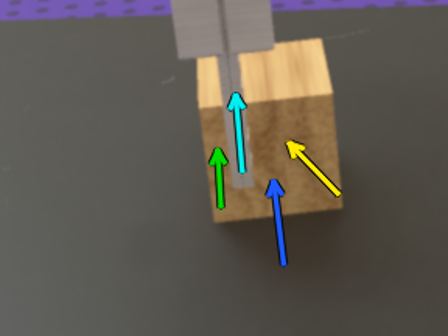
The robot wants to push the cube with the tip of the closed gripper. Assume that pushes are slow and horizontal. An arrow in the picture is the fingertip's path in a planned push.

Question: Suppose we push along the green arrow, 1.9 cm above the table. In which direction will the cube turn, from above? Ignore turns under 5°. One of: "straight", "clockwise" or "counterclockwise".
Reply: clockwise
